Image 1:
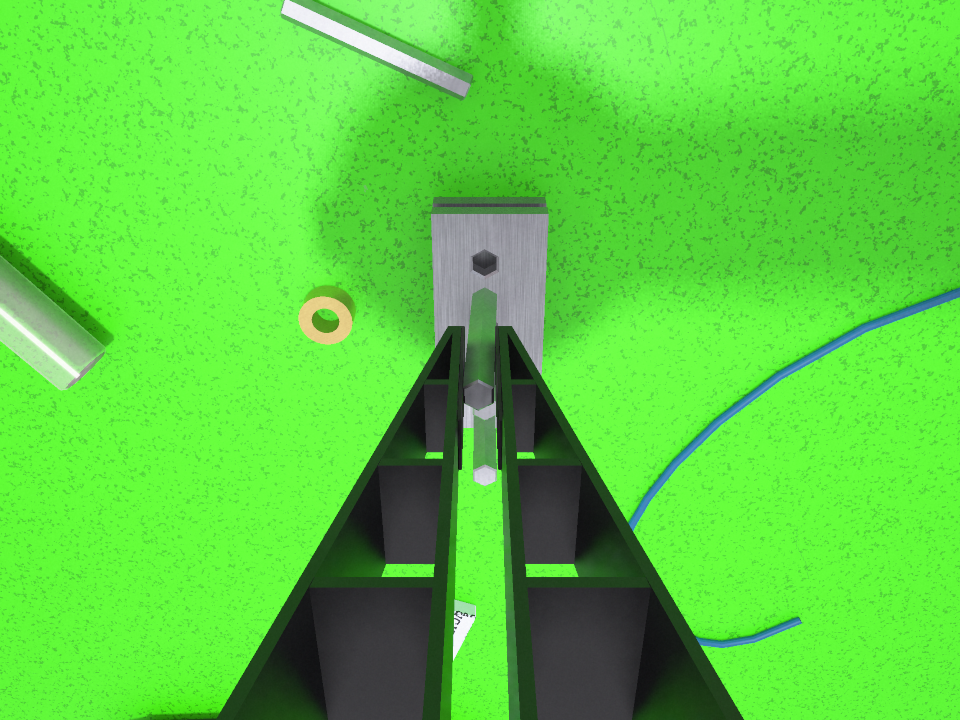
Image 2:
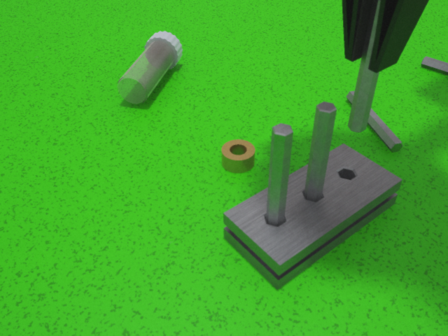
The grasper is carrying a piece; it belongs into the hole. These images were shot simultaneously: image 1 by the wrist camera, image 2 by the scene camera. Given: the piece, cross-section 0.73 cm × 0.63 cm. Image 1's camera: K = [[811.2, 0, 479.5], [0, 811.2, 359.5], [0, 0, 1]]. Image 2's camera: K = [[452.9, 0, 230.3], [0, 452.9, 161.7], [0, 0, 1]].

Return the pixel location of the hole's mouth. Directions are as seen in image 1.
x=484, y=264

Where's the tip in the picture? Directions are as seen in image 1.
x=484, y=299

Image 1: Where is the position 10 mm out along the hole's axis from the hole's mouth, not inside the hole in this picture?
x=484, y=279

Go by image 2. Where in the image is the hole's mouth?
x=347, y=172

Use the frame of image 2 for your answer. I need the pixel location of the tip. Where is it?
x=356, y=128

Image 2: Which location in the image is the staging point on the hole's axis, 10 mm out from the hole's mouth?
x=350, y=154

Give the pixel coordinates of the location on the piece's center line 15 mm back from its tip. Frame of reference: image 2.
x=363, y=95

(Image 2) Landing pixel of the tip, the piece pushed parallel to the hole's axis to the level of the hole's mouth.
x=347, y=172

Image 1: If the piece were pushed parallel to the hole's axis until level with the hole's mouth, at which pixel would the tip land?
x=484, y=264

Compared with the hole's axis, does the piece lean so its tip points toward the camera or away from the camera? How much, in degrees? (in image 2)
4° toward

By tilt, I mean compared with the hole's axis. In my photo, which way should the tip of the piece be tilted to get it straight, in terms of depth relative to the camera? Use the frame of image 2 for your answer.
Away from the camera

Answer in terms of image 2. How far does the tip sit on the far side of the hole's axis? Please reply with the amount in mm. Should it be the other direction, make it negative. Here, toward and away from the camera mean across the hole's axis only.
0.2

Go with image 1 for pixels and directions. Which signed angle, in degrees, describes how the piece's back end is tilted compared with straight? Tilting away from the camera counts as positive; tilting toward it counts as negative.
-3°

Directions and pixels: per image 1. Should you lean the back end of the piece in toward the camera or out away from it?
away
